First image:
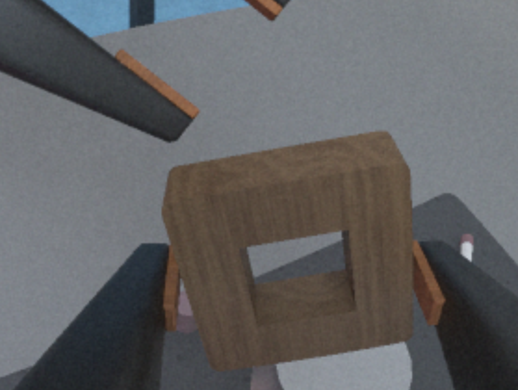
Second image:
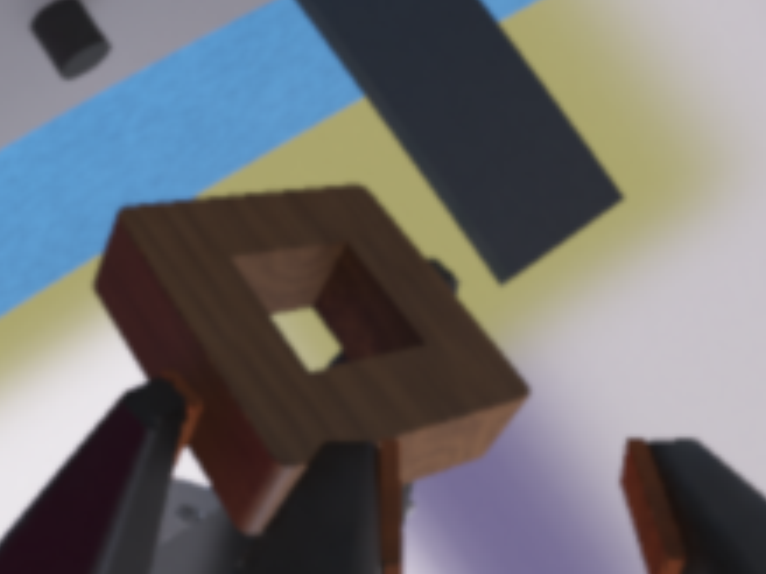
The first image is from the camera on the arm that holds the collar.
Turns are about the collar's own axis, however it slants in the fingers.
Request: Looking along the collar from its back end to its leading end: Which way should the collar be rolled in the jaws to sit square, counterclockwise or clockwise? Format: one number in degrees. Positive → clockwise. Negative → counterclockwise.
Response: 12
